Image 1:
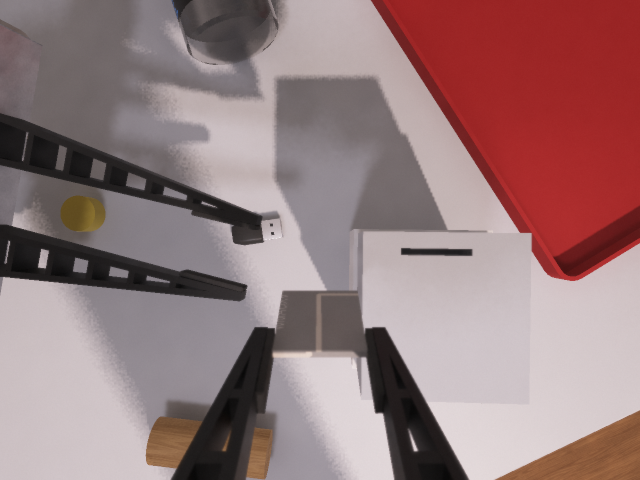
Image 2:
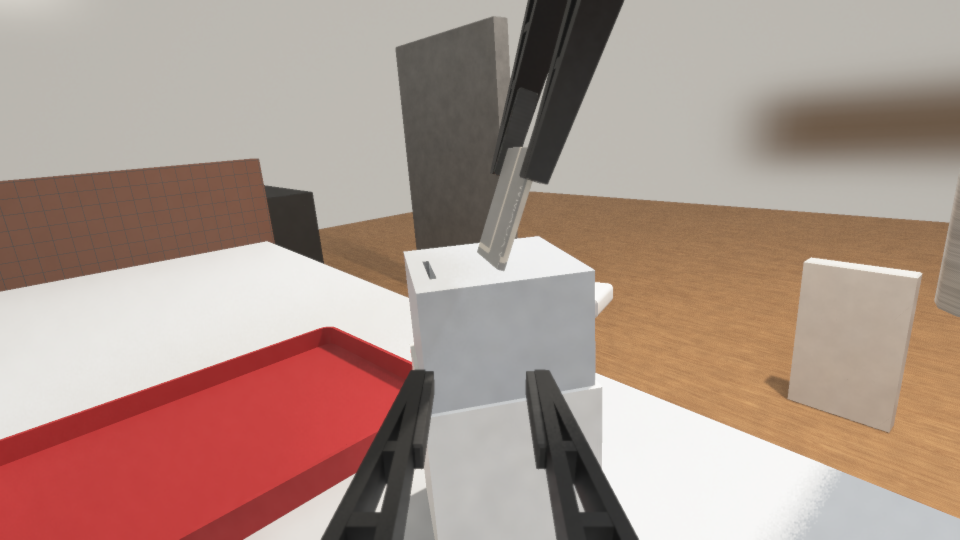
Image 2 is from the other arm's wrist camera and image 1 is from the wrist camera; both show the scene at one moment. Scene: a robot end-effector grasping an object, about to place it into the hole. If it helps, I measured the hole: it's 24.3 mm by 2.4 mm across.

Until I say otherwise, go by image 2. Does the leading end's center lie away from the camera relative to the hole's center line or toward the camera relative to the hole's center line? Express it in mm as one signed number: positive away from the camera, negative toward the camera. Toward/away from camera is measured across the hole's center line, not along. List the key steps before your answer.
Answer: Image 2: leading end at [489, 261], hole at [429, 269]
Image 1: leading end at [320, 293], hole at [436, 252]
Let g be the gap along the axis, d the offset away from image 2's camera, and s the offset to the right in image 2
s ≈ 18.9 mm
In image 2 it looks 0.6 mm out along the axis: 0.96 g + 0.27 d - 0.01 s = 0.6
In image 1 it looks -34.1 mm out along the axis: 0.22 g + 0.98 d - 0.03 s = -34.1
Solving: g = 11.1 mm, d = -36.7 mm
Final answer: -36.7
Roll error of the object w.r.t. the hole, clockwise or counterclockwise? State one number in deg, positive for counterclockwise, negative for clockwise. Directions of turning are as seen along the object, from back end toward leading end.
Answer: 0
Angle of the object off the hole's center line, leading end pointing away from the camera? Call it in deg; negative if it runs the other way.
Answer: -6
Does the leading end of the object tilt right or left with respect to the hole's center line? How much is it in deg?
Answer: 21° left
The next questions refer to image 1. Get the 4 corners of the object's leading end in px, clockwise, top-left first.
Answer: [282, 290], [357, 290], [357, 296], [282, 296]
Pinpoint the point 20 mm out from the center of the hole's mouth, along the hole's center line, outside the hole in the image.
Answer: [451, 254]
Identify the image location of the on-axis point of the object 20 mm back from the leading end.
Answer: [320, 328]
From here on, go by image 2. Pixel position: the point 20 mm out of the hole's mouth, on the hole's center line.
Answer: [423, 213]
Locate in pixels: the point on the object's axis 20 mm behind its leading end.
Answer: [510, 191]
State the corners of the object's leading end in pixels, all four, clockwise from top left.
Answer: [476, 252], [483, 254], [504, 271], [496, 269]
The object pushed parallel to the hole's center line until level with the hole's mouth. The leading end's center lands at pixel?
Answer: [491, 299]
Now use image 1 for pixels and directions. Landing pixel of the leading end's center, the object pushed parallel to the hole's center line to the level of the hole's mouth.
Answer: [321, 289]
